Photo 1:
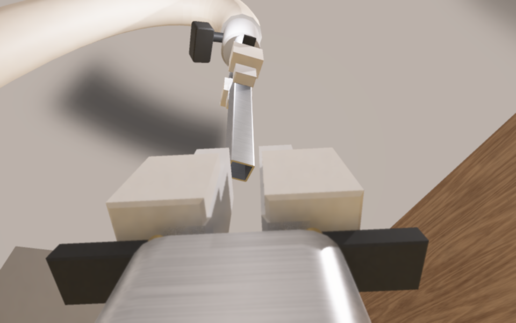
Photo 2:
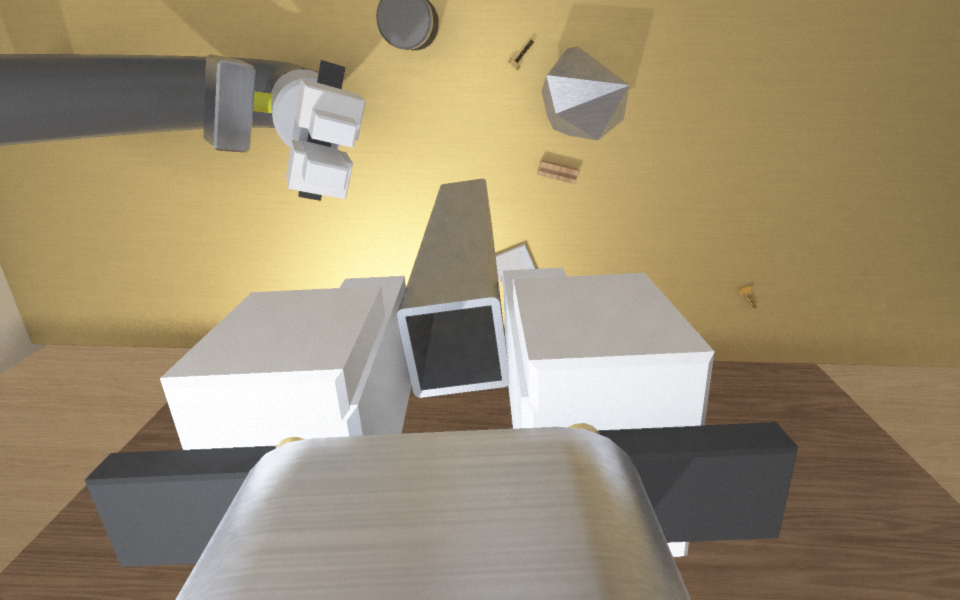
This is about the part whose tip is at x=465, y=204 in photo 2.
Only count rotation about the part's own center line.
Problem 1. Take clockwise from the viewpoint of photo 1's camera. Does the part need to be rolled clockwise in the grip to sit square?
no
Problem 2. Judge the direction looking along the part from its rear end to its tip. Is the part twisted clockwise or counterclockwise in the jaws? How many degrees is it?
5° counterclockwise
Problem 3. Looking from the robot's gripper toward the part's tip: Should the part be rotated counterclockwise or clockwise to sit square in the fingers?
clockwise
